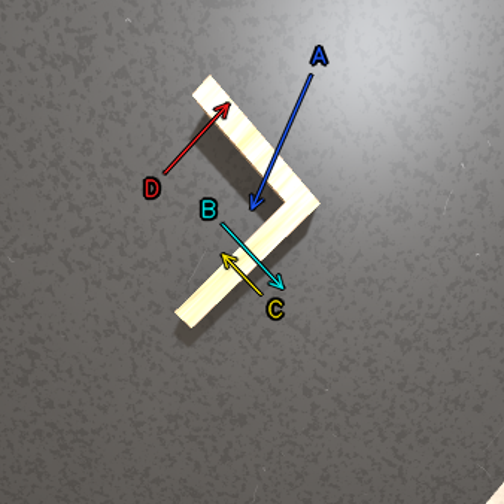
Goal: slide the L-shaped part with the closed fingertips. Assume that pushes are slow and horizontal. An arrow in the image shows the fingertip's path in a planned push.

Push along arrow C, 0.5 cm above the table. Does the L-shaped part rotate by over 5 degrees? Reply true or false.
true
